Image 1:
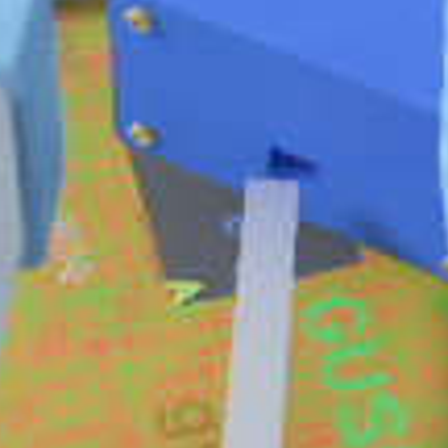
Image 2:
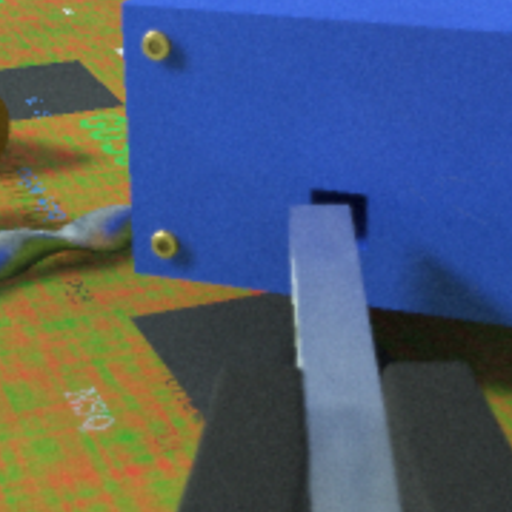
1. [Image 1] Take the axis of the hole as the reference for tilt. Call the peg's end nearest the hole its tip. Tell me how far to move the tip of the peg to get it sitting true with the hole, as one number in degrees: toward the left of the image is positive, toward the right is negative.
-21°
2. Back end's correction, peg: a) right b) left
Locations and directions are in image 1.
b
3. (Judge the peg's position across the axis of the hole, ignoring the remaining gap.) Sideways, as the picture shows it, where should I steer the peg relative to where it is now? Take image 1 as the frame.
Further right
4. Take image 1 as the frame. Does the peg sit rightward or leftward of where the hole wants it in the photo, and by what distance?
Leftward, 1 mm
